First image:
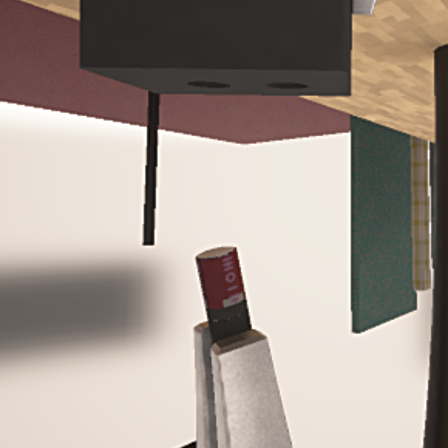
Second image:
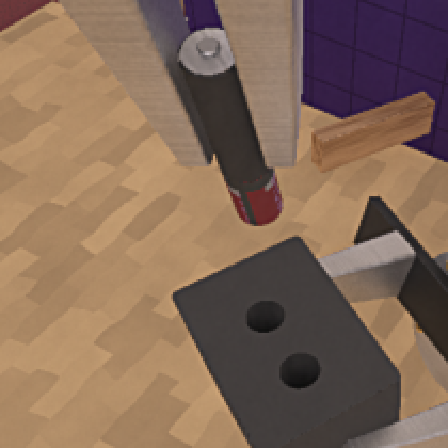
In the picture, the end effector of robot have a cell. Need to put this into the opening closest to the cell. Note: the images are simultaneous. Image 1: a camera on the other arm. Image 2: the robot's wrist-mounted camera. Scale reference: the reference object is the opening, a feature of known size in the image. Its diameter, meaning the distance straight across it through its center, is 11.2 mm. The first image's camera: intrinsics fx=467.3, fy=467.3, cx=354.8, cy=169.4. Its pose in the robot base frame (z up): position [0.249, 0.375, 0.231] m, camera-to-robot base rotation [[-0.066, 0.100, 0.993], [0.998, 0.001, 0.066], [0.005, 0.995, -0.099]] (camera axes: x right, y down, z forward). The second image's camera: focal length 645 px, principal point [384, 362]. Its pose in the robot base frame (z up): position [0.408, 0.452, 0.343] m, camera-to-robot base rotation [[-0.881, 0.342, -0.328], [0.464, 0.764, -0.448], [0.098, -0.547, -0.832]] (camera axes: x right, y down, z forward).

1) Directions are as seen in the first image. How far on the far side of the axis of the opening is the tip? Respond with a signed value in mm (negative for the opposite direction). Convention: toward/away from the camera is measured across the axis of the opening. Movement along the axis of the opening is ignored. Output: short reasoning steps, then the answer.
The first image: tip at [216, 251], opening at [208, 84]
The second image: tip at [259, 206], opening at [265, 316]
Let g be the gap along the axis, d the offset away from the first image's camera, and s the offset to the right in the first image
s ≈ 2.1 mm
In the first image it looks 42.2 mm out along the axis: 0.99 g + 0.14 d = 42.2
In the second image it looks 6.1 mm across the axis (right is positive): -1.0 d - 0.08 s = 6.1
Solving: g = 43.5 mm, d = -6.3 mm
So: -6.3

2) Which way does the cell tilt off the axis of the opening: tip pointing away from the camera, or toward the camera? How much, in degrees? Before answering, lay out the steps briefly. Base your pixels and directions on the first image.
Tip at [216, 251]
20 mm back along its center line: [230, 325]
If it were straight, that would be at [215, 328]
The difference has a component of 0.8 px away from the camera
At about 1.34 px/mm, that's 0.8 / 1.34 = 0.6 mm
Its back end leans asin(0.6 / 20) = 2° that way, so its tip points toward the camera
So: Toward, 2°

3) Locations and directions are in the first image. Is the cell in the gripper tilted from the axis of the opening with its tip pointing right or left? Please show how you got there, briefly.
Tip at [216, 251]
20 mm back along its center line: [230, 325]
If it were straight, that would be at [215, 328]
The difference has a component of 15.0 px right
At about 4.01 px/mm, that's 15.0 / 4.01 = 3.7 mm
Its back end leans asin(3.7 / 20) = 11° that way, so its tip points left
So: Left

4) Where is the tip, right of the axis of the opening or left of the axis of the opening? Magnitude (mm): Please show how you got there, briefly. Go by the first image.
Tip at [216, 251], opening at [208, 84]
Gap along the axis ≈ 43.6 mm
Pushed straight in, it lands at [217, 81]
Its miss has a component of 8.4 px right
Scale that way ≈ 4.01 px/mm
Offset = 8.4 / 4.01 = 2.1 mm
So: Right, 2.1 mm
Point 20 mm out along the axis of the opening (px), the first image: [208, 159]
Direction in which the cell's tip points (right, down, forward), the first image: [-0.16, -0.98, -0.11]
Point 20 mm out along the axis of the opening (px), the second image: [251, 271]
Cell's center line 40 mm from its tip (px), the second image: [216, 70]
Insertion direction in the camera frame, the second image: [0.02, 0.51, 0.86]
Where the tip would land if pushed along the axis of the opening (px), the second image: [288, 317]

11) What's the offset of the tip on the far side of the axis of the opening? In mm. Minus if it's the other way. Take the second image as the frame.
-2.4

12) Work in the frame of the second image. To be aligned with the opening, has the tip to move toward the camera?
No
